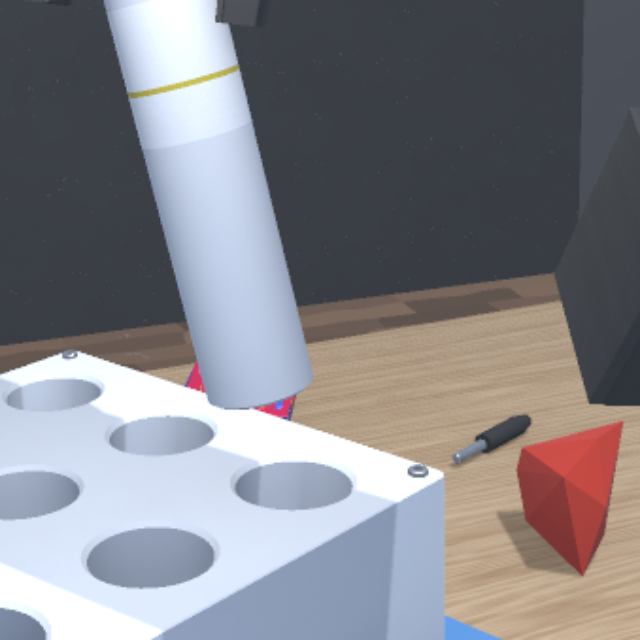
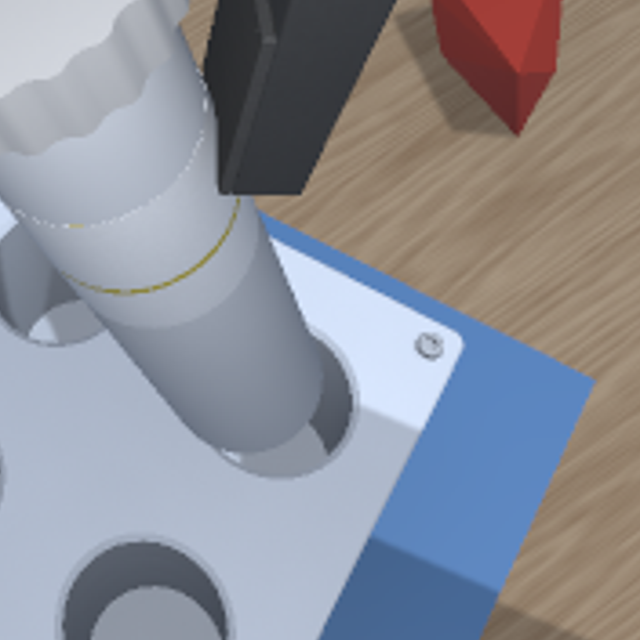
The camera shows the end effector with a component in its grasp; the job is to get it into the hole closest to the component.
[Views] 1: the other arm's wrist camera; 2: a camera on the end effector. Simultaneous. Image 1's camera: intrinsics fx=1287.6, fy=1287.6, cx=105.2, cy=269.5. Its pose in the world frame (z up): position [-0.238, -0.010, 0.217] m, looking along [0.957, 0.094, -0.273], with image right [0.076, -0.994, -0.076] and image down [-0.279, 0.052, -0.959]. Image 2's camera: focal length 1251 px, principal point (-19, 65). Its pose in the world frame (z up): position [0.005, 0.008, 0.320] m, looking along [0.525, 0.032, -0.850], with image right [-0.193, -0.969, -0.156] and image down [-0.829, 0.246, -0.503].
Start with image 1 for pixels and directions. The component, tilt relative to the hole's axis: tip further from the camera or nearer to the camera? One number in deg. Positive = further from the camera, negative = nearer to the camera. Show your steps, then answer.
If it were straight, the component would be seen about 68° from end-on
It's seen about 72° from end-on
Its top leans 72 - 68 = 4° further from the camera, so its tip points nearer to the camera
=> -4
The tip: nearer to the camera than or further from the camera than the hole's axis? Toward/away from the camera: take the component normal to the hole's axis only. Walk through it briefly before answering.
Image 1: tip at (261, 391), hole at (293, 481)
Image 2: tip at (244, 377), hole at (273, 393)
Let g be the gap along the axis, d the offset away from image 1's camera, and s the offset to the right in image 1
s ≈ -7.1 mm
In image 1 it looks 22.5 mm out along the axis: 0.9 g + 0.43 d = 22.5
In image 2 it looks 1.7 mm out along the axis: 0.27 g + 0.88 d + 0.39 s = 1.7
Solving: g = 26.5 mm, d = -3.0 mm
=> Nearer
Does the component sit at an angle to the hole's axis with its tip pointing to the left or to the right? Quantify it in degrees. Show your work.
Tip at (261, 391)
50 mm back along its center line: (213, 200)
If it were straight, that would be at (252, 197)
The difference has a component of 39.2 px to the left
At about 4.15 px/mm, that's 39.2 / 4.15 = 9.4 mm
Its top leans asin(9.4 / 50) = 11° that way, so its tip points to the right
=> Right, 11°
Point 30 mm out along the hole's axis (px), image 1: (288, 372)
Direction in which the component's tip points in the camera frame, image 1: [0.26, 0.95, 0.19]
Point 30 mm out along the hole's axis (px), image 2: (280, 346)
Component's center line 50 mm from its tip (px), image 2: (183, 275)
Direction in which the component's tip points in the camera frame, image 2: [0.35, 0.50, 0.80]
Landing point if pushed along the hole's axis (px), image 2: (241, 416)
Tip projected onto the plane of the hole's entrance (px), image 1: (265, 487)
